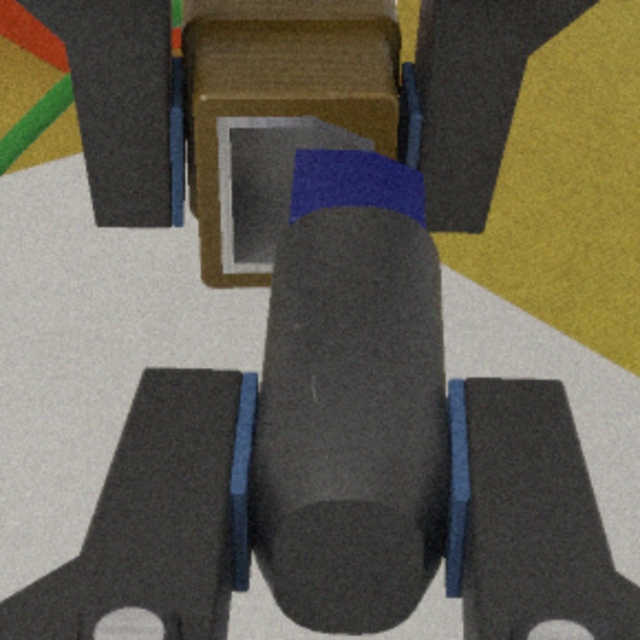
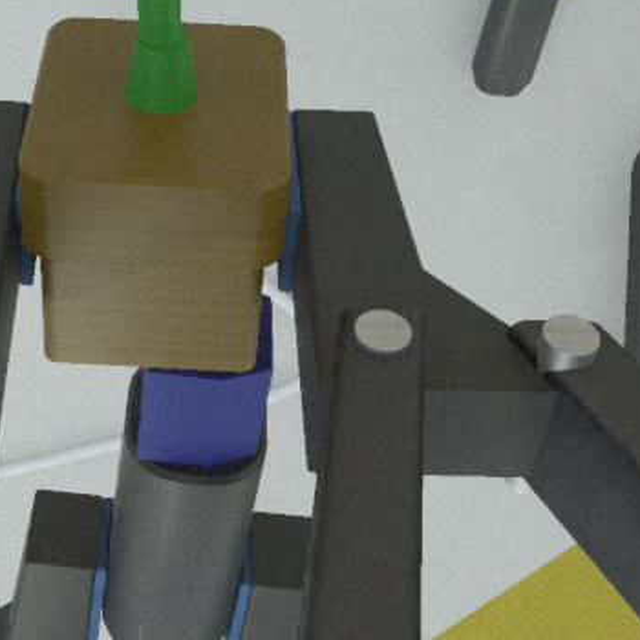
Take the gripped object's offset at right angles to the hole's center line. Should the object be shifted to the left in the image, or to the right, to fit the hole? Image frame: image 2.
It should be shifted to the left.
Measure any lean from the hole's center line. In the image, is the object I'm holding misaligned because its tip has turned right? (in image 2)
Yes
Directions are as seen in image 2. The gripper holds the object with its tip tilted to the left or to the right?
The tip is tilted to the right.
